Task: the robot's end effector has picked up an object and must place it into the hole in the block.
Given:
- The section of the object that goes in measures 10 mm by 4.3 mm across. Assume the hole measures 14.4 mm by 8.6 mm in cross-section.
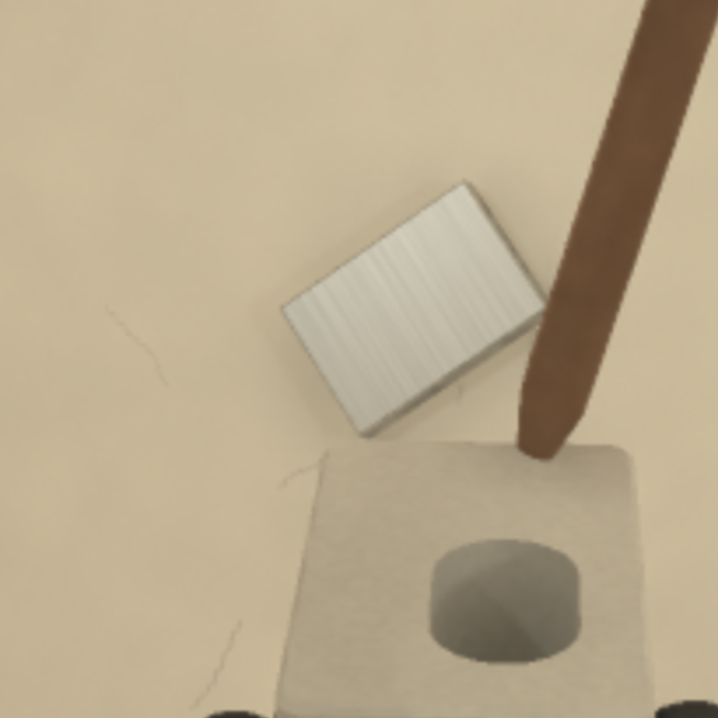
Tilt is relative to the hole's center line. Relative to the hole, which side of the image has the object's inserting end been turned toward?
Left
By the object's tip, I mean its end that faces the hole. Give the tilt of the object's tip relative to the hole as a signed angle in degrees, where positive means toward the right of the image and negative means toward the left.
-16°
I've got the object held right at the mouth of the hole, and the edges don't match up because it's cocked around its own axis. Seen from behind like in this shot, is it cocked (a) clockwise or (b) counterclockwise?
a
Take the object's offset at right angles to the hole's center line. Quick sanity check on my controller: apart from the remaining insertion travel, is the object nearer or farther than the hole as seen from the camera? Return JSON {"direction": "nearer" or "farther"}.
{"direction": "farther"}
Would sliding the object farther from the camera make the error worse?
Yes
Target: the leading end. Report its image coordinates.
(538, 439)
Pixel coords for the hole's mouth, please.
(505, 598)
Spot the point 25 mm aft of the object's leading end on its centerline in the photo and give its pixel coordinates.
(654, 89)
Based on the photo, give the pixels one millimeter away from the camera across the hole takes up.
8.7
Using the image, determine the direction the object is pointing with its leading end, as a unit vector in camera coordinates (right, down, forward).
[-0.27, 0.90, 0.34]
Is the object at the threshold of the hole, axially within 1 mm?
Yes
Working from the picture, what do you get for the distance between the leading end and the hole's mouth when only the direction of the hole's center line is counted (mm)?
1 mm
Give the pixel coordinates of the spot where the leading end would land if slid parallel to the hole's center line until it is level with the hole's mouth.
(538, 447)
